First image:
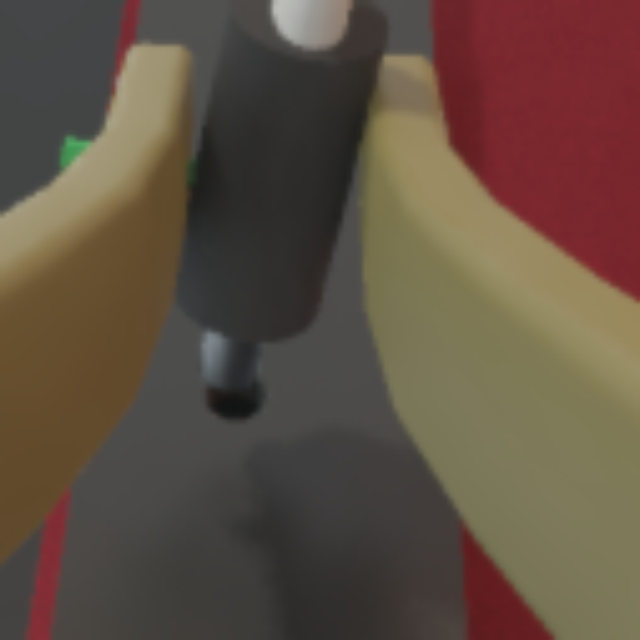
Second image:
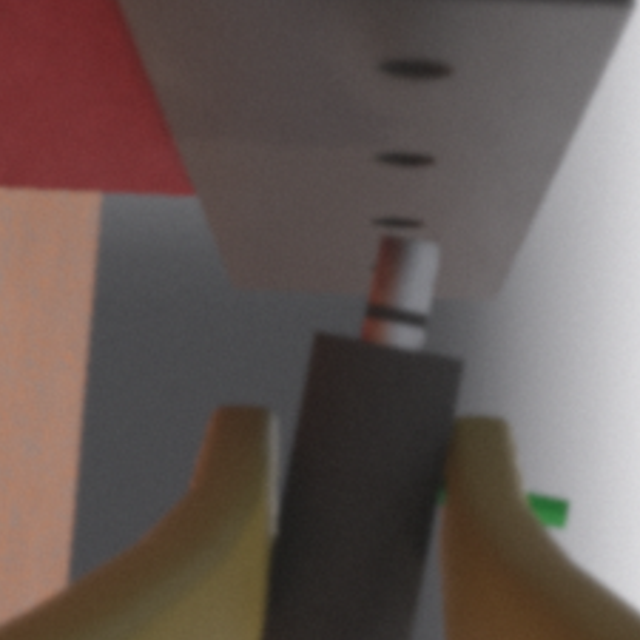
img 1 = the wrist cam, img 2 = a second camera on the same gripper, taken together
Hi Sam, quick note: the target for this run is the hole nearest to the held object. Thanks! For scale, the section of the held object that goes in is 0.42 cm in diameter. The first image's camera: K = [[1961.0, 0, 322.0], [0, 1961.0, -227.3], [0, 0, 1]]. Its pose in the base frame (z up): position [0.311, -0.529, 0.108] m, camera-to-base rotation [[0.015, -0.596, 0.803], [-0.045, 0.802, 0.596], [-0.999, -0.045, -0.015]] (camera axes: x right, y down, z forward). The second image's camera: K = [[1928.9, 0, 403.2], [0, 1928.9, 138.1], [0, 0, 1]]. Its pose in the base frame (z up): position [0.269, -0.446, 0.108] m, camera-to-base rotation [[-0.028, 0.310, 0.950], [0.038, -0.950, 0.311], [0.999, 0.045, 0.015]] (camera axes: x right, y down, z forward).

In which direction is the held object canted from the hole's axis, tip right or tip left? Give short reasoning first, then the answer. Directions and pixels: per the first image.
Tip at (227, 371)
30 mm back along its center line: (309, 17)
If it were straight, that would be at (236, 43)
The difference has a component of 72.3 px right
At about 15.68 px/mm, that's 72.3 / 15.68 = 4.6 mm
Its tail end leans asin(4.6 / 30) = 9° that way, so its tip points left
Final answer: left
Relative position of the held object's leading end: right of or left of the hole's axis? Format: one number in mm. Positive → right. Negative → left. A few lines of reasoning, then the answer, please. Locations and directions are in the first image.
Tip at (227, 371), hole at (236, 395)
Gap along the axis ≈ 6.4 mm
Pushed straight in, it lands at (225, 432)
Its miss has a component of 9.7 px left
Scale that way ≈ 13.62 px/mm
Offset = 9.7 / 13.62 = 0.7 mm
Final answer: -0.7
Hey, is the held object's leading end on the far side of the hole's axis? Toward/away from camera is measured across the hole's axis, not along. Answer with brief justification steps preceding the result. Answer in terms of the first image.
The first image: tip at (227, 371), hole at (236, 395)
The second image: tip at (410, 240), hole at (404, 160)
Let g be the gap along the axis, d the offset away from the first image's camera, and s the offset to the right in the first image
s ≈ -0.7 mm
In the first image it looks 1.6 mm out along the axis: 0.65 g + 0.76 d = 1.6
In the second image it looks 5.5 mm out along the axis: 0.98 g + 0.22 d = 5.5
Solving: g = 6.4 mm, d = -3.3 mm
Final answer: no
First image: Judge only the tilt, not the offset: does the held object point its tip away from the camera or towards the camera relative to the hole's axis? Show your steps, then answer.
Tip at (227, 371)
30 mm back along its center line: (309, 17)
If it were straight, that would be at (236, 43)
The difference has a component of 34.6 px away from the camera
At about 10.02 px/mm, that's 34.6 / 10.02 = 3.5 mm
Its tail end leans asin(3.5 / 30) = 7° that way, so its tip points towards the camera
Final answer: towards
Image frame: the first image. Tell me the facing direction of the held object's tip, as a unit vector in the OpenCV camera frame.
[-0.20, 0.89, 0.41]
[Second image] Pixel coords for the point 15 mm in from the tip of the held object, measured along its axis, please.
(368, 455)
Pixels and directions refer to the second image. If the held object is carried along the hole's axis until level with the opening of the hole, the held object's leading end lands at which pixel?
(414, 149)
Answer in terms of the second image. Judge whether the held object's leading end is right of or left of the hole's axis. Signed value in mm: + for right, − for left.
0.7
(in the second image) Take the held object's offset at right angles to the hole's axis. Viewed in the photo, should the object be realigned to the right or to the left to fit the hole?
Left
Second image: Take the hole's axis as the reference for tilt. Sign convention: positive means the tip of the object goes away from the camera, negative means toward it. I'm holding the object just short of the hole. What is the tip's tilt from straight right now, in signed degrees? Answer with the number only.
-7
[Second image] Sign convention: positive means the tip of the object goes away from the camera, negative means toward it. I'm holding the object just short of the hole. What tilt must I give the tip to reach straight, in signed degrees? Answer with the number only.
7
